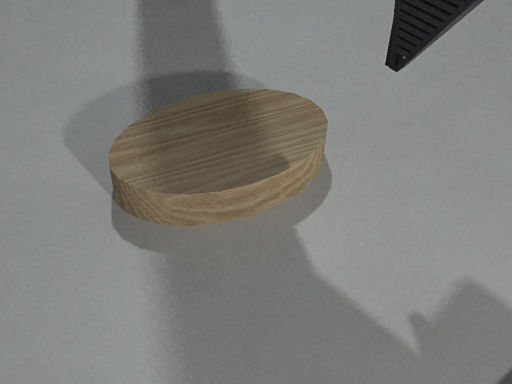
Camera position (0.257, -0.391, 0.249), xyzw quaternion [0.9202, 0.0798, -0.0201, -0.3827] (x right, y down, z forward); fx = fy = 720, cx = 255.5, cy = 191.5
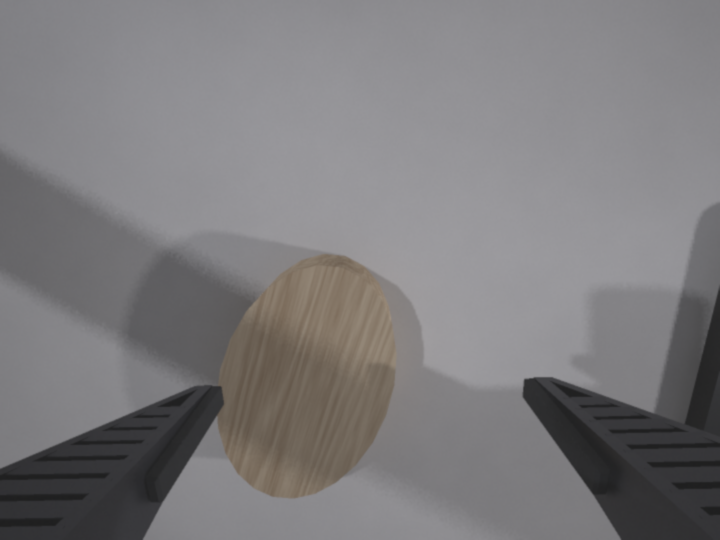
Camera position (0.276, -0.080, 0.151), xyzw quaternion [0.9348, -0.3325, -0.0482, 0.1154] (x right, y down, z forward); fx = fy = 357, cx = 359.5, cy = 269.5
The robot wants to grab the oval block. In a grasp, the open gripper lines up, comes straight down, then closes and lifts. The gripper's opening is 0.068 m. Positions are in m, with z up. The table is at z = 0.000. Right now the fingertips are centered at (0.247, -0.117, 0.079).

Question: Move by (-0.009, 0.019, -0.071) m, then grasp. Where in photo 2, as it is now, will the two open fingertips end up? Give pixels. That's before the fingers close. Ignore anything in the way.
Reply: (242, 275) and (405, 270)

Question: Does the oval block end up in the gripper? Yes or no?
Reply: No
